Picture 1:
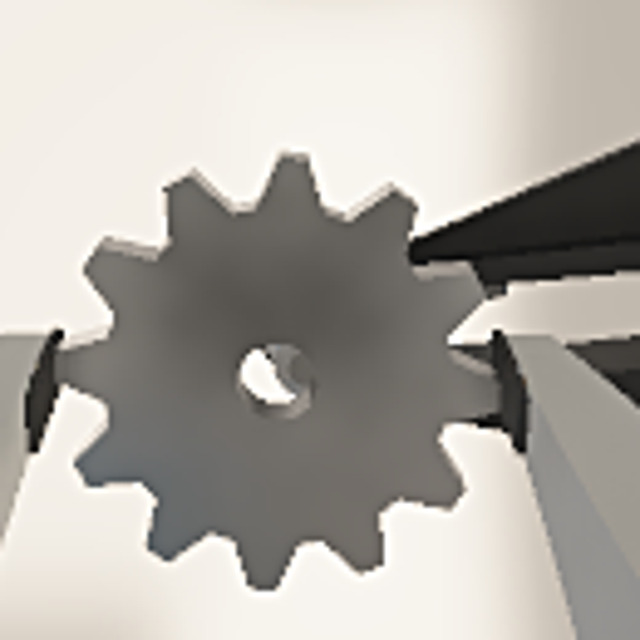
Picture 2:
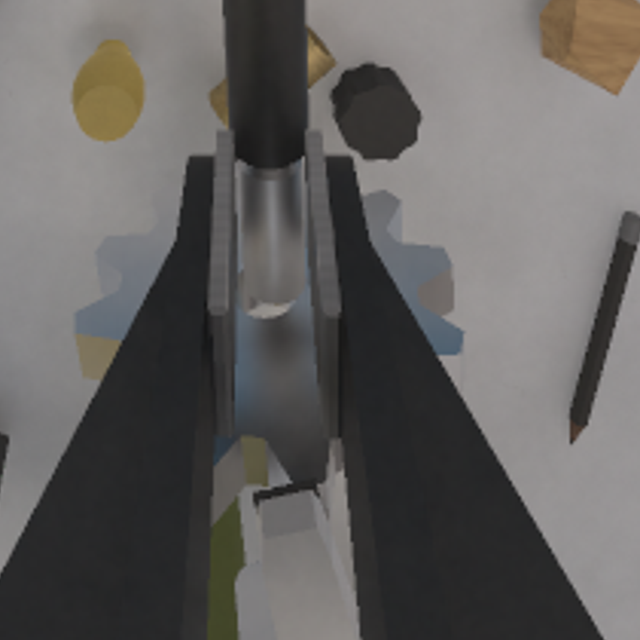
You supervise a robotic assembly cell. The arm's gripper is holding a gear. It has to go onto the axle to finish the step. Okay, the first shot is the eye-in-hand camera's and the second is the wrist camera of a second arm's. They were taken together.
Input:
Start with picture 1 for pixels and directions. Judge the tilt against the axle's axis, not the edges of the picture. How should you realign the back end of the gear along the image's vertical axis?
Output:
Tilt it up
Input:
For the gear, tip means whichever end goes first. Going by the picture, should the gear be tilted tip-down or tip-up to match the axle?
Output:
tip-down
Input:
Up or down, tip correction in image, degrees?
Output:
Down 3°
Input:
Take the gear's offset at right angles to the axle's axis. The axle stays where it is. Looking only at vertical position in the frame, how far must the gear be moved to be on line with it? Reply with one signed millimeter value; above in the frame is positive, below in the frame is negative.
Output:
-0.9 mm
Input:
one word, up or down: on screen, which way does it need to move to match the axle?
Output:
down
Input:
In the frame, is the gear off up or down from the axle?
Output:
up
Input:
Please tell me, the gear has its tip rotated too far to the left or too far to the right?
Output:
Too far to the right.
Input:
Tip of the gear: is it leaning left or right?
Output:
Right.
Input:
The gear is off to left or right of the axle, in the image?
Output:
Left
